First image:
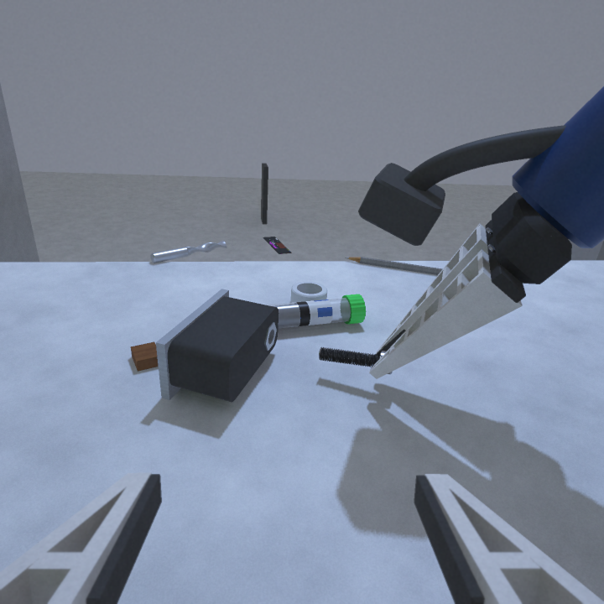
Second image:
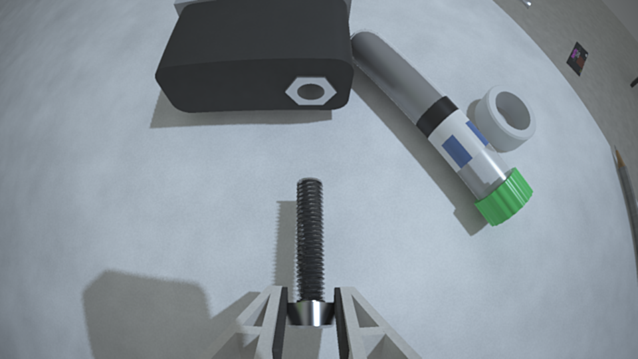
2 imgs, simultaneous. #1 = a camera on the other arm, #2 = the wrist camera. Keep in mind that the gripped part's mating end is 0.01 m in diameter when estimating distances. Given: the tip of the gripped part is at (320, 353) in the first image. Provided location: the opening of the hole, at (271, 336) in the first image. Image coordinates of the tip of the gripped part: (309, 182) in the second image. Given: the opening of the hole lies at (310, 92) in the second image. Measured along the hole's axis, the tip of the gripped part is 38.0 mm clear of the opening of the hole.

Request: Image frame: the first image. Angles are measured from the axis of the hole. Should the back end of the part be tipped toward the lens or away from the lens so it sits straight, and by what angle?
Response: Away from the lens, 3°

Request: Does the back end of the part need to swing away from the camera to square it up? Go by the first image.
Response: Yes

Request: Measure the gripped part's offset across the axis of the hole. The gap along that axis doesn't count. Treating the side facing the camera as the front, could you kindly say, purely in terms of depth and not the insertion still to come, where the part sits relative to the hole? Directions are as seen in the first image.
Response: Behind it

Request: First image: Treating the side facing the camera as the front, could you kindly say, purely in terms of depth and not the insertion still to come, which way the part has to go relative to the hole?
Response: Toward the front

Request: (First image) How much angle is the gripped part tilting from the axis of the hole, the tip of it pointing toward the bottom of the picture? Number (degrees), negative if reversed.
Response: +5

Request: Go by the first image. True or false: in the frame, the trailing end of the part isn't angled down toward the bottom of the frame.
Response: True
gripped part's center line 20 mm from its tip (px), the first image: (347, 357)
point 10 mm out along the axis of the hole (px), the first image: (284, 339)
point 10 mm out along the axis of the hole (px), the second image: (310, 112)
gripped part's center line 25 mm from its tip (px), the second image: (310, 249)
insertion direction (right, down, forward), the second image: [0.00, -0.94, 0.34]
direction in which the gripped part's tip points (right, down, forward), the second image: [-0.02, -0.90, 0.44]
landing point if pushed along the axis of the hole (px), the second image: (310, 98)
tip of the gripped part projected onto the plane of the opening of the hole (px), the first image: (271, 341)

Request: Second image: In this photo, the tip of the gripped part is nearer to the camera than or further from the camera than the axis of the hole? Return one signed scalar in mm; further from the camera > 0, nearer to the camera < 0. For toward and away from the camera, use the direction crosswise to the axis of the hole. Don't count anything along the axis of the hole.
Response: +4.4

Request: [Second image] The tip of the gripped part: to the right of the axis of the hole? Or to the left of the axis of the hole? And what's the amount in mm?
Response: 0.0 mm
